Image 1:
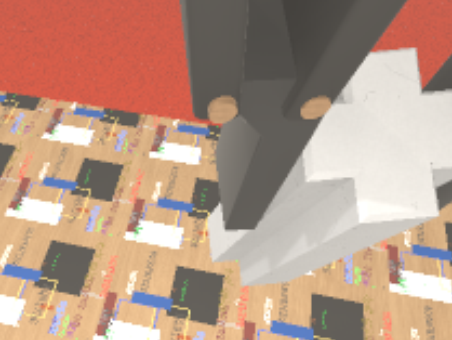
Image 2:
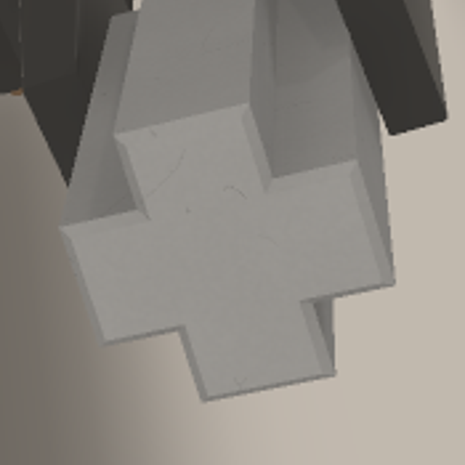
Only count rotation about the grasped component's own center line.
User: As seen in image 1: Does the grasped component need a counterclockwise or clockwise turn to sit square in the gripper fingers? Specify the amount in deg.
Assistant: Clockwise, 3°
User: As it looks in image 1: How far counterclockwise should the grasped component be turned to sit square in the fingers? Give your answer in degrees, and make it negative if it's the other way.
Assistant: -3
